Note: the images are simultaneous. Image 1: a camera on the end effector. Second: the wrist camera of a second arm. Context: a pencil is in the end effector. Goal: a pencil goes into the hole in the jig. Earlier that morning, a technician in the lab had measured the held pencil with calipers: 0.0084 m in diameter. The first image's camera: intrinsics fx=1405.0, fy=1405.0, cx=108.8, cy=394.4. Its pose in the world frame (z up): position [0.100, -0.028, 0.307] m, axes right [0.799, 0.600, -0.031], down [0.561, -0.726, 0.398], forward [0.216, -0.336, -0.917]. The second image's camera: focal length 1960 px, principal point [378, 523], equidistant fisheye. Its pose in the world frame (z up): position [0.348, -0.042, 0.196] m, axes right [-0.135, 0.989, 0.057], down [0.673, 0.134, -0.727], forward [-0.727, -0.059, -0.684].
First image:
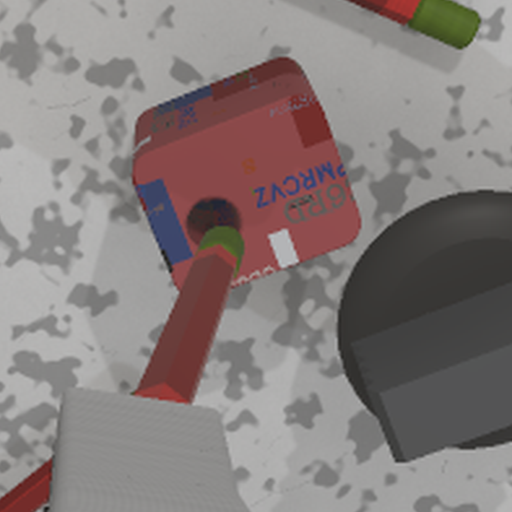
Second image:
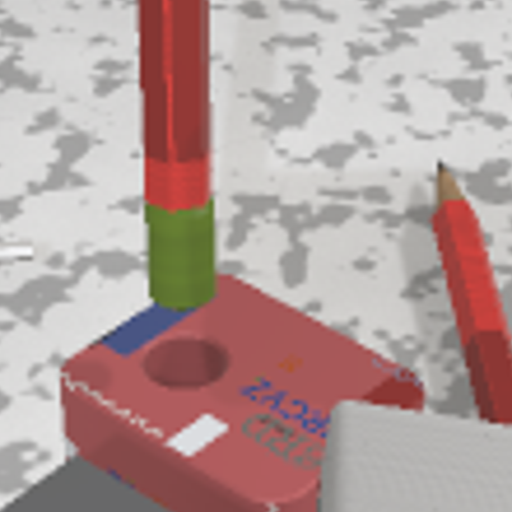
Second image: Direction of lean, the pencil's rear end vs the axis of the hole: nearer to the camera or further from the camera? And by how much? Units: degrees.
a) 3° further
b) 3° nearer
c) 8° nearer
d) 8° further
d
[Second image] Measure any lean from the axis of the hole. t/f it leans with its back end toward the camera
false
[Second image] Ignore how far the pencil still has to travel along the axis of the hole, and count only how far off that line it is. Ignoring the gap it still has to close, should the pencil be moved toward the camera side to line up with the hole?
No
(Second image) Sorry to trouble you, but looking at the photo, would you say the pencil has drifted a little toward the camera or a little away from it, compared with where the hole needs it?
toward
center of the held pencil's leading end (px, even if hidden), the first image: [223, 246]
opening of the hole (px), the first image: [213, 225]
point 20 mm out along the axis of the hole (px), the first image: [217, 256]
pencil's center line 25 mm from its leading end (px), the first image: [208, 284]
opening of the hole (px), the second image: [184, 359]
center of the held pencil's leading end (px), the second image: [183, 298]
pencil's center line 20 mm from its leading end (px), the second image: [177, 149]
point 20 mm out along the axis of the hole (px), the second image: [183, 230]
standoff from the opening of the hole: 11 mm
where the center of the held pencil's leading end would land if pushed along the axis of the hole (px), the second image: [183, 368]
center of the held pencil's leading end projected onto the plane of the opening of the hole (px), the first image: [220, 229]
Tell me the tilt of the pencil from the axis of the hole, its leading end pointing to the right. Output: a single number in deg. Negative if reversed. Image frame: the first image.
8
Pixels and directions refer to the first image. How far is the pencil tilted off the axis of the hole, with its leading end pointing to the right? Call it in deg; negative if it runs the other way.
8
